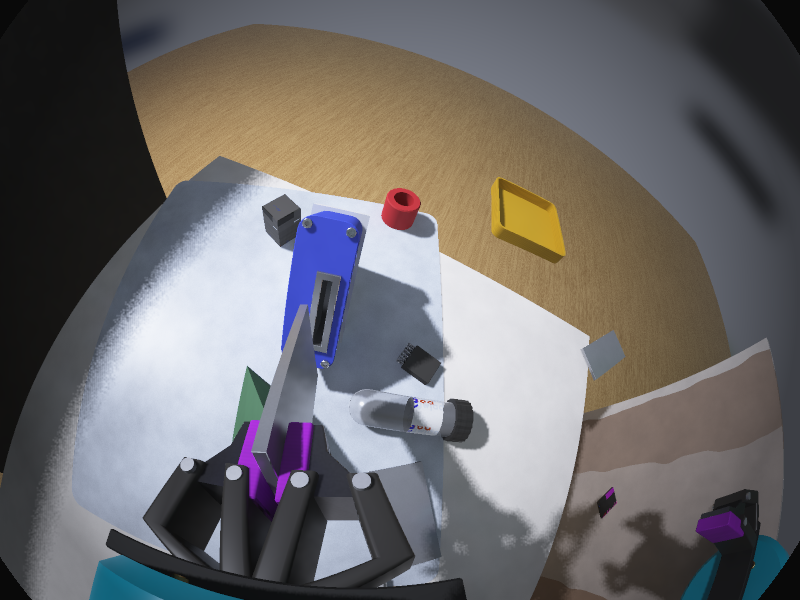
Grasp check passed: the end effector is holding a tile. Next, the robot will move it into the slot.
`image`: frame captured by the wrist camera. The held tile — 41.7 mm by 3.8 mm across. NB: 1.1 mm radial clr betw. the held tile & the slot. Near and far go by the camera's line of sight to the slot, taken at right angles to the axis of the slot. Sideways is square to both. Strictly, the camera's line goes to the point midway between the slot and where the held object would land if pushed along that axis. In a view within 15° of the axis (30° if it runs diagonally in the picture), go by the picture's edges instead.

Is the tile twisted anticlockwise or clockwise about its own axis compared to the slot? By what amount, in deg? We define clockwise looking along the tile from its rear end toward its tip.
anticlockwise, 15°

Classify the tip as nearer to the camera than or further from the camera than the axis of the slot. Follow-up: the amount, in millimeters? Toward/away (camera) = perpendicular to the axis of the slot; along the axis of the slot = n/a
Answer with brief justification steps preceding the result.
Tip at (309, 342), slot at (321, 314)
Gap along the axis ≈ 34.1 mm
Pushed straight in, it lands at (319, 315)
Its miss has a component of 1.3 px further from the camera
Scale that way ≈ 1.48 px/mm
Offset = 1.3 / 1.48 = 0.9 mm
=> further, 0.9 mm

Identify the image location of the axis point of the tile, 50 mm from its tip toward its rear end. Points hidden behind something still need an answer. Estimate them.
(294, 411)

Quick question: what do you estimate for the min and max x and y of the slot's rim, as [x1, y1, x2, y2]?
[311, 280, 332, 346]

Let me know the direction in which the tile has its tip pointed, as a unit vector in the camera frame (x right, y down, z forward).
[-0.14, -0.37, 0.92]
